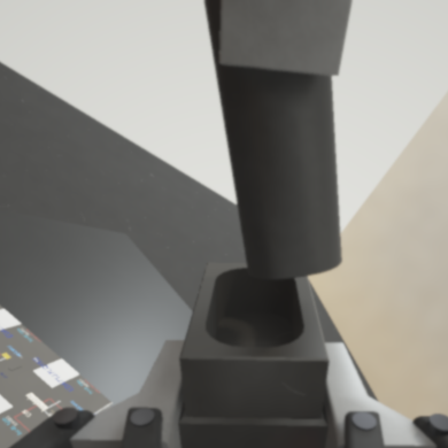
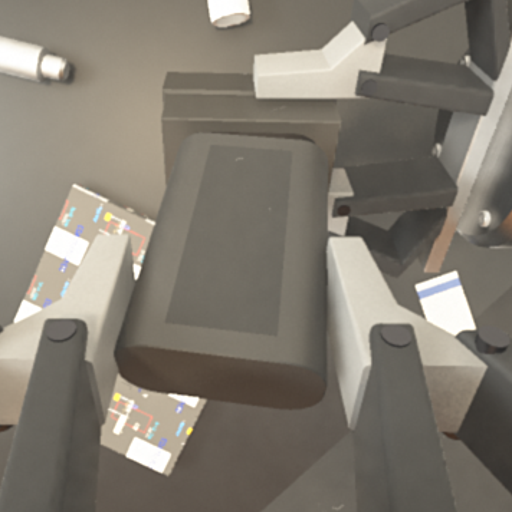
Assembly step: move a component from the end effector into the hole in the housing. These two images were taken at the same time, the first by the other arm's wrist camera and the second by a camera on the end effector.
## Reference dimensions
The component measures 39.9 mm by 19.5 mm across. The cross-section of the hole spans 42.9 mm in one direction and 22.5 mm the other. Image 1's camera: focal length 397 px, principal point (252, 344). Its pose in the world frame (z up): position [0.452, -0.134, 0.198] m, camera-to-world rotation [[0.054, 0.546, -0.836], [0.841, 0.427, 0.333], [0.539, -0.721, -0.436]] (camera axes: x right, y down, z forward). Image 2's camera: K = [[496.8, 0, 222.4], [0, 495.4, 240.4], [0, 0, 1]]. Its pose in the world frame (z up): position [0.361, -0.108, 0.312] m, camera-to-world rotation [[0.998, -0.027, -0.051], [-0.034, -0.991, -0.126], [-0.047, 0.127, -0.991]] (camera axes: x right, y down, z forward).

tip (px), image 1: (290, 253)
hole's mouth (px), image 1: (255, 300)
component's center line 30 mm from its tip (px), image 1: (273, 106)
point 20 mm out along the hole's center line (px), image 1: (256, 220)
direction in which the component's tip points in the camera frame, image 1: [0.15, 0.89, 0.43]
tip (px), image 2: (252, 165)
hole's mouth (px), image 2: (248, 166)
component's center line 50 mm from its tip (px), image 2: (226, 323)
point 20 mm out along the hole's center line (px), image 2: (250, 205)
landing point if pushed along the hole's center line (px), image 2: (250, 142)
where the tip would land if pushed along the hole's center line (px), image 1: (287, 301)
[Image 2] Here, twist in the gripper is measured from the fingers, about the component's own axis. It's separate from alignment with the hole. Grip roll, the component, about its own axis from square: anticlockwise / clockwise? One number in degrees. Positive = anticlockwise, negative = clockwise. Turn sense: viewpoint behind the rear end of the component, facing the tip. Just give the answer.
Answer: 1
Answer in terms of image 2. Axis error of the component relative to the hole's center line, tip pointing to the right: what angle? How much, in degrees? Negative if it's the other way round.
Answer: 8
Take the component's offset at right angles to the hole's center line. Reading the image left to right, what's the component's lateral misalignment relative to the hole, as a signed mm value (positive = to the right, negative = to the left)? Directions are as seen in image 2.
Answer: +1 mm
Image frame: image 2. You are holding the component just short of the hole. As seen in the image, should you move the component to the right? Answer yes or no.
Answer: No
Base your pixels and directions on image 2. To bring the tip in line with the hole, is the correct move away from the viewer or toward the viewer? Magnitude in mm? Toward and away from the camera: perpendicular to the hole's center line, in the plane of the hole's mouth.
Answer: away, 8 mm
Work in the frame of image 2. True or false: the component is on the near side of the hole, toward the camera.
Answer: True
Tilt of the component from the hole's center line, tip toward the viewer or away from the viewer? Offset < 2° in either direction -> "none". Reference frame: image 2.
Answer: toward
